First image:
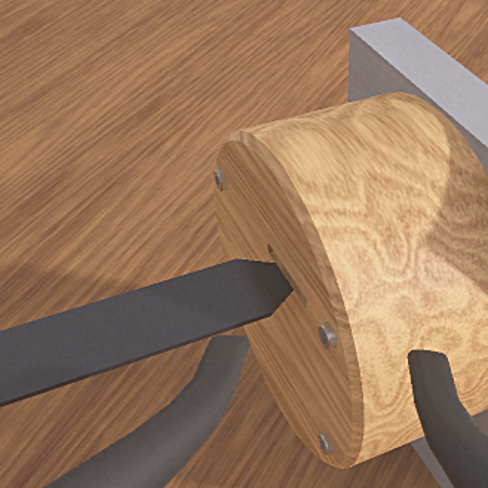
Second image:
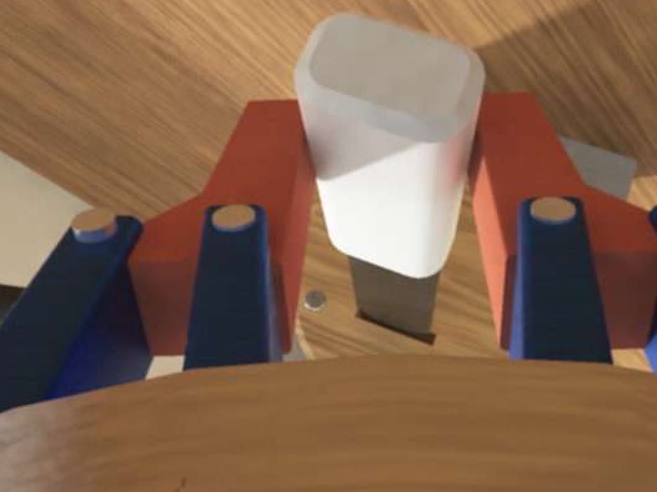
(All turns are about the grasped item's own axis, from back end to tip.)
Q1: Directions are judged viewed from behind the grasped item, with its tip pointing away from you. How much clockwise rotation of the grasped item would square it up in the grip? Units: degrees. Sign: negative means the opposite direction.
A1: -22
